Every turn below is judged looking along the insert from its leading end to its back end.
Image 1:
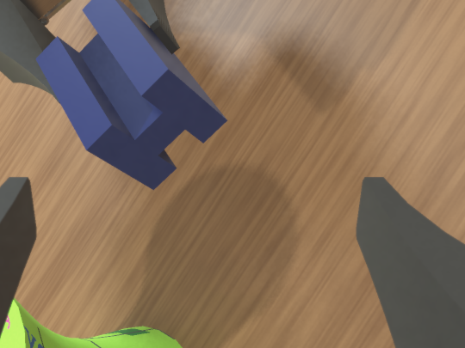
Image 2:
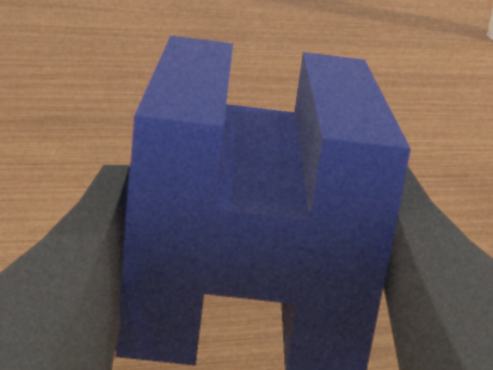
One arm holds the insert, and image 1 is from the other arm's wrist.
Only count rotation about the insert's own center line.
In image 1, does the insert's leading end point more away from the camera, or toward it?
Toward
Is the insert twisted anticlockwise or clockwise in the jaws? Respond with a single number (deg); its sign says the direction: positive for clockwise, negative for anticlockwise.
-7
